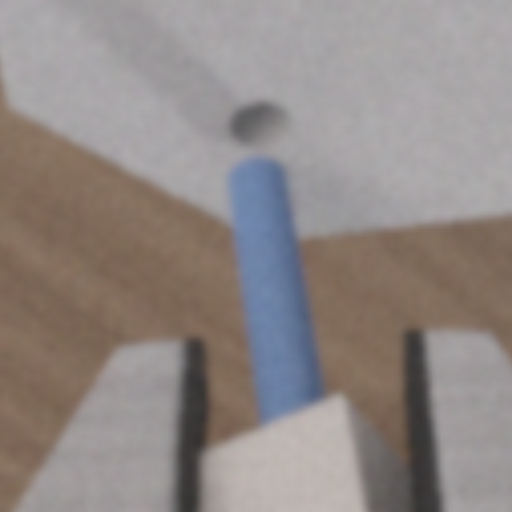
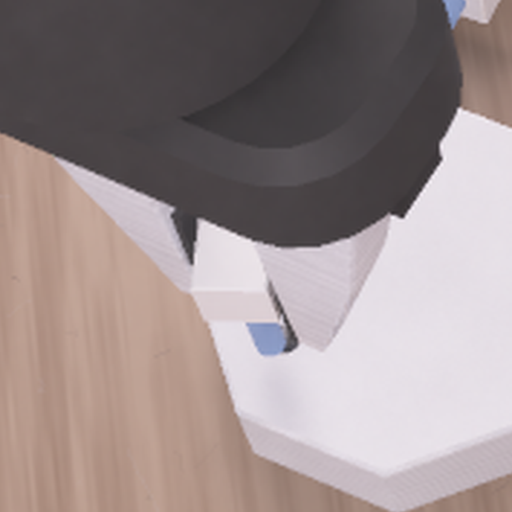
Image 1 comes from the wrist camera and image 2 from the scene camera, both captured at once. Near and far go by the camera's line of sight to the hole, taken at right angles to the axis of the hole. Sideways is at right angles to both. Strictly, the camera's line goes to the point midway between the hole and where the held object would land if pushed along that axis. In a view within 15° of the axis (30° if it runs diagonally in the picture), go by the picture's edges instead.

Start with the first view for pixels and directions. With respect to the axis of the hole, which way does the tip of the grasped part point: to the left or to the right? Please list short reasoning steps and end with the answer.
Tip at [256, 173]
30 mm back along its center line: [302, 465]
If it were straight, that would be at [277, 454]
The difference has a component of 24.1 px to the right
At about 12.37 px/mm, that's 24.1 / 12.37 = 1.9 mm
Its rear end leans asin(1.9 / 30) = 4° that way, so its tip points to the left
=> left
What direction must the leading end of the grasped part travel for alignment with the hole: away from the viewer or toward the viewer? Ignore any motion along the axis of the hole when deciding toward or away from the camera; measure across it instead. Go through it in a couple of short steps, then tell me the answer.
The first view: tip at [256, 173], hole at [260, 125]
The second view: tip at [271, 343], hole at [285, 338]
Let g be the gap along the axis, d the offset away from the first view's camera, and s the offset to the right in the first view
s ≈ -0.8 mm
In the first view it looks 4.4 mm out along the axis: 0.71 g + 0.7 d = 4.4
In the second view it looks 0.1 mm out along the axis: 0.46 g - 0.58 d - 0.67 s = 0.1
Solving: g = 3.1 mm, d = 3.2 mm
=> toward
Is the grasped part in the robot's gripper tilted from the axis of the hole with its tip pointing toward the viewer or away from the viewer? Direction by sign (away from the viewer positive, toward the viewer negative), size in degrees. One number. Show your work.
Tip at [256, 173]
30 mm back along its center line: [302, 465]
If it were straight, that would be at [277, 454]
The difference has a component of 14.6 px away from the viewer
At about 7.48 px/mm, that's 14.6 / 7.48 = 2.0 mm
Its rear end leans asin(2.0 / 30) = 4° that way, so its tip points toward the viewer
=> -4
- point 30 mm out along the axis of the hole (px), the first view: [282, 395]
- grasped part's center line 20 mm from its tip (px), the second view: [255, 306]
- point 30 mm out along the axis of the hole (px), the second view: [258, 269]
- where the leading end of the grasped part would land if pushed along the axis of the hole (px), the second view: [273, 350]
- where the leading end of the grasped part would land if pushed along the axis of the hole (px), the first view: [254, 149]
